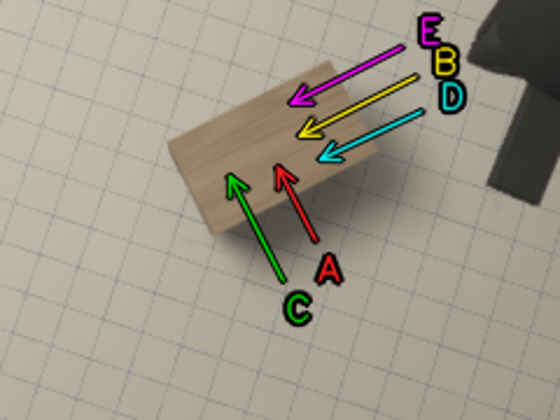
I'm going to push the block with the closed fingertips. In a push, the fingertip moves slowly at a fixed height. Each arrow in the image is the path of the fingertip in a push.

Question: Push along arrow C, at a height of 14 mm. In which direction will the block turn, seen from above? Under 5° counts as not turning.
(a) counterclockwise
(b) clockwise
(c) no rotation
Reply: b

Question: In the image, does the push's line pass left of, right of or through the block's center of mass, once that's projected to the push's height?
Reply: Left of it

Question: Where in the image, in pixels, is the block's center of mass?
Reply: (266, 151)

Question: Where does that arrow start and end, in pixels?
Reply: From (283, 280) to (229, 176)
